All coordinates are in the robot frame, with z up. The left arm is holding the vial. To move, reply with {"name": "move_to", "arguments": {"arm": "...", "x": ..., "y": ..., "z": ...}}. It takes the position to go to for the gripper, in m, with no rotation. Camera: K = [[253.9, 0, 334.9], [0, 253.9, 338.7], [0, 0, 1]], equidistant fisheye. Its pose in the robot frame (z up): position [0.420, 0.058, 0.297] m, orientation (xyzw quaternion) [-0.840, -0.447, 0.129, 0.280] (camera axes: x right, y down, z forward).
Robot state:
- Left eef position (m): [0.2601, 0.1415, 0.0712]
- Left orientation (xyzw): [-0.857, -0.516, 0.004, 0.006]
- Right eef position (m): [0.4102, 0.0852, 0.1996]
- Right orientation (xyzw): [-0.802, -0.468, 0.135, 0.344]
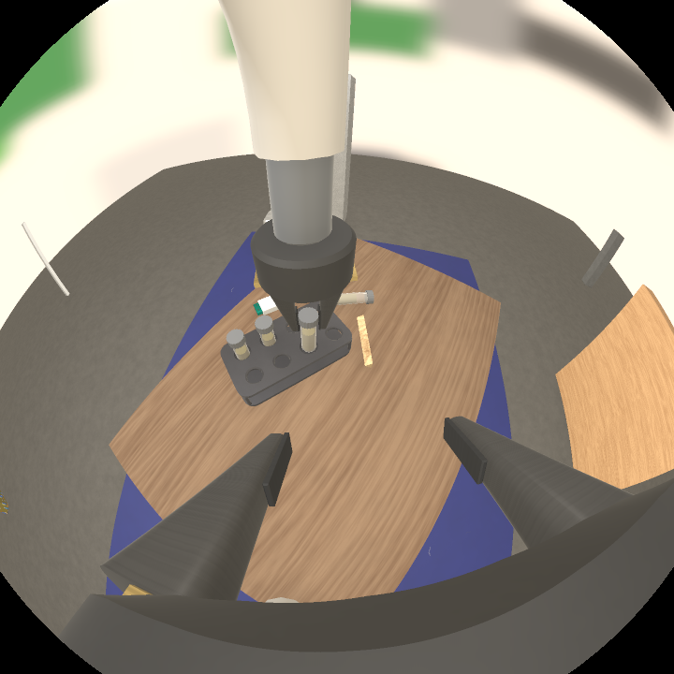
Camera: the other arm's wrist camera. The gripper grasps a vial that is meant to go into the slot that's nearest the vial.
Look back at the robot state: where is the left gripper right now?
[0.2601, 0.1415, 0.0712]
